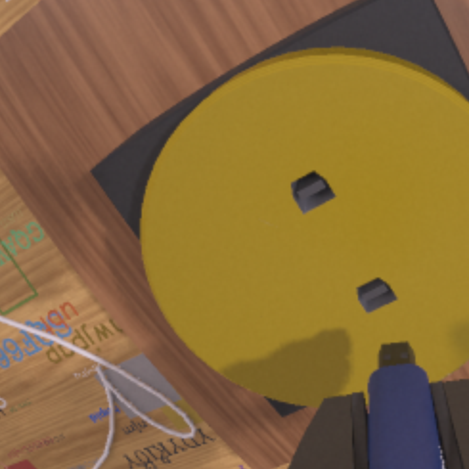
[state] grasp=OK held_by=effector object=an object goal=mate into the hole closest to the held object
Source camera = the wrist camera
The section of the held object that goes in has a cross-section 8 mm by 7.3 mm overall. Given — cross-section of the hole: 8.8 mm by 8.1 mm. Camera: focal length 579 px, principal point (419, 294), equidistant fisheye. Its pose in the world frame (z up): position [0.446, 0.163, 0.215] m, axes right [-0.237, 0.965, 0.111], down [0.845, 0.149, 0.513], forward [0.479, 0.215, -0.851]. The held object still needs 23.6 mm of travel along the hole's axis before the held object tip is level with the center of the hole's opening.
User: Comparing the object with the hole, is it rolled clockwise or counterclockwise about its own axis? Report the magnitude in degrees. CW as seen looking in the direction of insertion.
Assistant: clockwise, 21°
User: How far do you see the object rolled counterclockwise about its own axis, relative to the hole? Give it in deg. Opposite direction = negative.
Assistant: -21
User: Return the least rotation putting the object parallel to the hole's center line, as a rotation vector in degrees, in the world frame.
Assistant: [-3, 4, 0]
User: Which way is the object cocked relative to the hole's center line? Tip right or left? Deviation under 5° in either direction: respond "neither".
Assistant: neither
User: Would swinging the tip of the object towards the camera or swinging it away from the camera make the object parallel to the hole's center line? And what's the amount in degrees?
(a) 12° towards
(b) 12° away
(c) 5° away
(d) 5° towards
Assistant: d
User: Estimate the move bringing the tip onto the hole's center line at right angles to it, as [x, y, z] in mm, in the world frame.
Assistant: [-0.8, -3.8, 0.0]
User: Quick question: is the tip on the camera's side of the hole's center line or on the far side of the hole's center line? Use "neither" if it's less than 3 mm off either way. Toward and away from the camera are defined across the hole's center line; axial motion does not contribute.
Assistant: neither
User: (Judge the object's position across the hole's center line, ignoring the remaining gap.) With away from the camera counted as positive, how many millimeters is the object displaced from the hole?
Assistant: 2 mm
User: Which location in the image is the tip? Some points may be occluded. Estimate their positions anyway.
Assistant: (396, 356)
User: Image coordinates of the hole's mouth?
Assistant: (375, 294)
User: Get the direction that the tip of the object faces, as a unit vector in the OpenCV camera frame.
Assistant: [-0.08, -0.45, 0.89]
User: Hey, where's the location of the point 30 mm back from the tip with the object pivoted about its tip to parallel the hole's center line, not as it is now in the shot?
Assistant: (409, 457)
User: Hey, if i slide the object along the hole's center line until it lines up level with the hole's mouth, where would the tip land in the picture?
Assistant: (389, 299)
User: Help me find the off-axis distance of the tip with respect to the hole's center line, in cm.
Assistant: 0.4 cm
